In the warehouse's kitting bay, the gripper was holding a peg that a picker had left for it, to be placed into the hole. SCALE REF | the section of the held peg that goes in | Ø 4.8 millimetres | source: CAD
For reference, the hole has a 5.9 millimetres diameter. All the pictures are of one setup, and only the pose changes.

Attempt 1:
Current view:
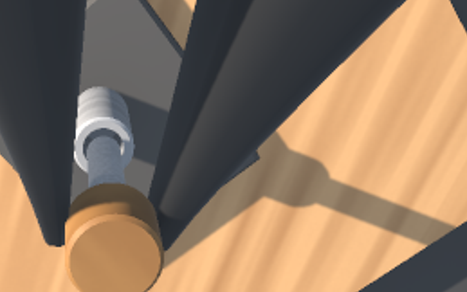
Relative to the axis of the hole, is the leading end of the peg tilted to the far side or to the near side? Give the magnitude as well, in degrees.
0°

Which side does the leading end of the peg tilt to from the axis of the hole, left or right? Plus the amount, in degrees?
0°

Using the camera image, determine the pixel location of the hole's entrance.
(103, 148)

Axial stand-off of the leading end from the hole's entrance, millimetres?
1.6 mm

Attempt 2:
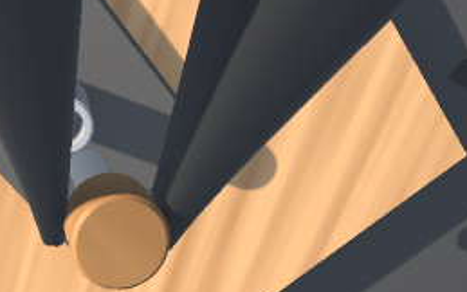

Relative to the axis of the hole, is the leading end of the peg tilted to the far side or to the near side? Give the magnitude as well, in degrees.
far side, 3°

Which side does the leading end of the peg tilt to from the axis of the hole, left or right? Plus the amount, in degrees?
left, 4°

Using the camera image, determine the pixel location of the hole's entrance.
(65, 127)

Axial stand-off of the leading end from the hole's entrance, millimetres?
13.6 mm

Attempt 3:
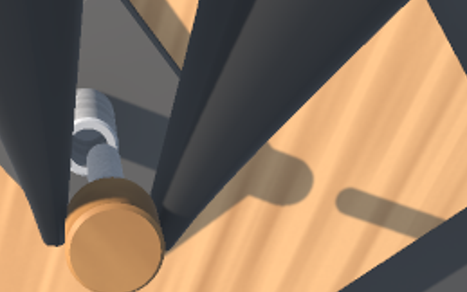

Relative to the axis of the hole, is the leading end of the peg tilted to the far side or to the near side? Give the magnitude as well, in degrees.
far side, 4°

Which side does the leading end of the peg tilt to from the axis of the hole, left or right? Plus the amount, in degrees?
0°

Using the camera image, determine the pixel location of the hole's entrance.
(88, 148)

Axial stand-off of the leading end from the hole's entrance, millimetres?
4.5 mm

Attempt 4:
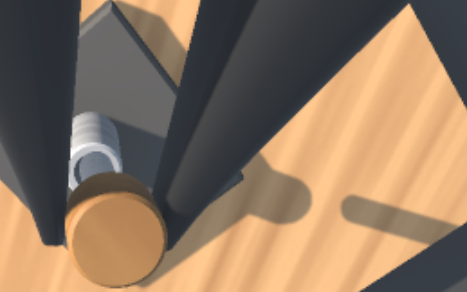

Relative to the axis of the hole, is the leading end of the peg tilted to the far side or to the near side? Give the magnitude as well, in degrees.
far side, 8°

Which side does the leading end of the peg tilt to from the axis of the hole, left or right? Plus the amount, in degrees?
left, 3°

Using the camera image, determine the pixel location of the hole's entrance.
(93, 172)

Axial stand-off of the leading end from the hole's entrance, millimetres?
5.8 mm

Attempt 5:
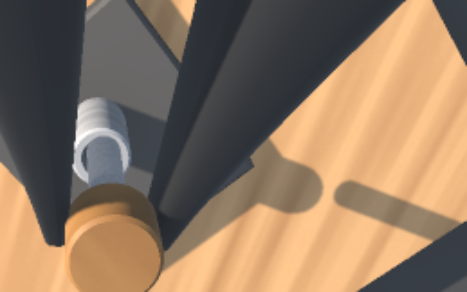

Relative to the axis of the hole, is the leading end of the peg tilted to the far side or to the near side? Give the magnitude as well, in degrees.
0°

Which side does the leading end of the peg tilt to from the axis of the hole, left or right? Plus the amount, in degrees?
0°

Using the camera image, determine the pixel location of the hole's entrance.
(101, 158)

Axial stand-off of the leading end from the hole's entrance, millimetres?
4.2 mm

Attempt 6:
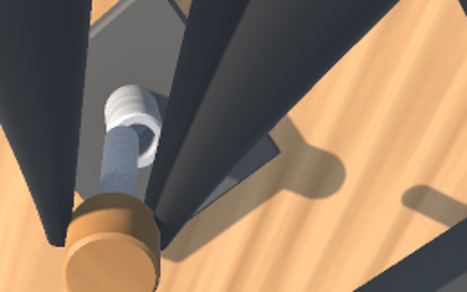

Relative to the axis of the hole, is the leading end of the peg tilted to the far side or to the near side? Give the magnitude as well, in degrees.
near side, 5°

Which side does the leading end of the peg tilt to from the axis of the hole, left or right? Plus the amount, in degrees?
right, 6°

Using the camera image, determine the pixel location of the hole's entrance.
(137, 142)

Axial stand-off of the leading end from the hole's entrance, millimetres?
10.6 mm

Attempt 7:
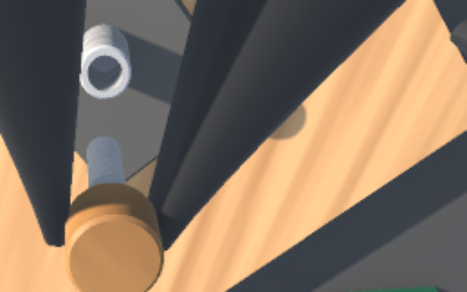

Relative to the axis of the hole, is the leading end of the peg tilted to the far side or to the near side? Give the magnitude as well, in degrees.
0°

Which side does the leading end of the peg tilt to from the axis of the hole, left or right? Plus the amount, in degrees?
left, 1°

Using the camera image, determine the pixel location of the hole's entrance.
(105, 73)

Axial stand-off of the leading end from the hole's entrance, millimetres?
29.4 mm

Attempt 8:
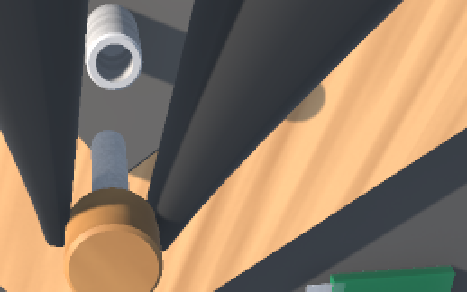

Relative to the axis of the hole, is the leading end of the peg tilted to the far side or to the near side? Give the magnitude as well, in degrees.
far side, 2°

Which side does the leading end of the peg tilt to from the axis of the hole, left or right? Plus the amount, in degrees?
right, 1°

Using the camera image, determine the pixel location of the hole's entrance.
(114, 63)

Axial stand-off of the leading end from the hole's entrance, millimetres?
20.0 mm
